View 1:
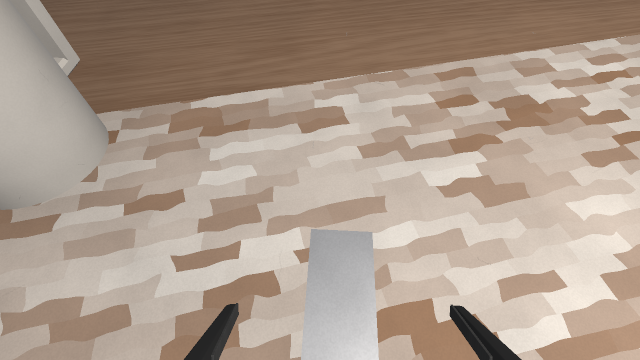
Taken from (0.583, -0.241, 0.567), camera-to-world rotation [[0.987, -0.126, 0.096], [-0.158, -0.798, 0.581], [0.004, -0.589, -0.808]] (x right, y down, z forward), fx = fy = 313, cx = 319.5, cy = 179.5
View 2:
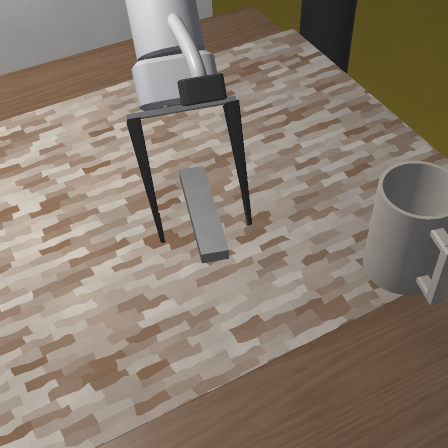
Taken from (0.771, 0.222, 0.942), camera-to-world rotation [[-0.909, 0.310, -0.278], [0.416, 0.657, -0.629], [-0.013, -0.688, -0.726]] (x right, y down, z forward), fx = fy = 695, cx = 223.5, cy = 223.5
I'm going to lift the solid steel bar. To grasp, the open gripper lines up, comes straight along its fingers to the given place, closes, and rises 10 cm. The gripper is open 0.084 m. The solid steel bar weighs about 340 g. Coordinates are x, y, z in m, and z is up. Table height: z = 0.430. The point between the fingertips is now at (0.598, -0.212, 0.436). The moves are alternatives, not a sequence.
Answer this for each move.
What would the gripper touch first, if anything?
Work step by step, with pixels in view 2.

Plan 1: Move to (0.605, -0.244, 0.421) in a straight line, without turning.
Path of the gripper's tip: (207, 233) to (188, 224)
Height above the table: 0.006 m to -0.009 m
After 0.012 m, a finger hits the table at (159, 239).
Answer: The table

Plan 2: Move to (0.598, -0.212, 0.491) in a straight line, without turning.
Path of the gripper's tip: (207, 233) to (205, 193)
Height above the table: 0.006 m to 0.061 m
Nothing is in the way.
Answer: Nothing

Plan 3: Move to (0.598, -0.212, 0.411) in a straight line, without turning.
Path of the gripper's tip: (207, 233) to (207, 250)
Height above the table: 0.006 m to -0.019 m
After 0.006 m, a finger hits the table at (164, 246).
Answer: The table

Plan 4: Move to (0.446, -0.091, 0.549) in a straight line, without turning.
Path of the gripper's tip: (207, 233) to (430, 181)
Height above the table: 0.006 m to 0.119 m
After 0.134 m, a finger hits the mug at (378, 193).
Answer: The mug
